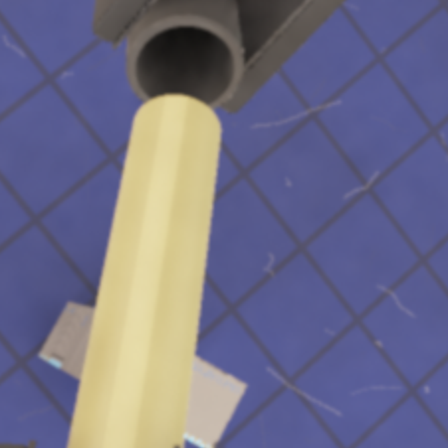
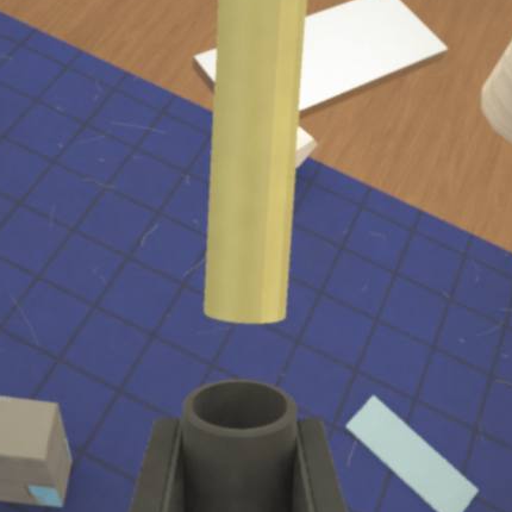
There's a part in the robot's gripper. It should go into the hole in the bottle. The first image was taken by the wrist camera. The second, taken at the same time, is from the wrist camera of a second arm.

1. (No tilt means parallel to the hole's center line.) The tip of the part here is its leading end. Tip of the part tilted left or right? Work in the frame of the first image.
Right
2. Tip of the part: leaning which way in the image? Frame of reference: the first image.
Right
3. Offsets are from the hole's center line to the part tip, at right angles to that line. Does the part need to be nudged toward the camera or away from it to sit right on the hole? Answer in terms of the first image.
Toward it
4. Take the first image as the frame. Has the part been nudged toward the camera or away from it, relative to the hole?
Away from it
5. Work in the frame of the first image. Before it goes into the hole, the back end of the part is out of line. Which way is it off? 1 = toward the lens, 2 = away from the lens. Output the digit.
2
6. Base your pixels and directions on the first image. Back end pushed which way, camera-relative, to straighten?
Toward the camera.
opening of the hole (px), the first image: (184, 69)
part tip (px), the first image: (177, 129)
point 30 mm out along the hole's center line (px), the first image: (191, 209)
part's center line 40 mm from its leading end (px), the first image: (135, 388)
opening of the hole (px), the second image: (239, 403)
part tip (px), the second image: (244, 313)
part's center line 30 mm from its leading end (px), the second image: (258, 81)
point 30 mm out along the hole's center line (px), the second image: (243, 187)
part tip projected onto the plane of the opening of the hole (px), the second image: (243, 398)
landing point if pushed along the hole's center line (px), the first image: (175, 75)
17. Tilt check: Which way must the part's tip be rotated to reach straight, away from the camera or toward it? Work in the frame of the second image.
The tip must be rotated 9° away from the camera.
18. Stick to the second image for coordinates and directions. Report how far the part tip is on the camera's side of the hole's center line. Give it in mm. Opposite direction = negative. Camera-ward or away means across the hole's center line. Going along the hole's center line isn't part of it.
-1.6
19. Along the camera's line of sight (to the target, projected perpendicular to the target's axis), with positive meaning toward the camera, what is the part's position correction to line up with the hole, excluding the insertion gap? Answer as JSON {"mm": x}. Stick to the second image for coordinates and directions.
{"mm": 1.6}
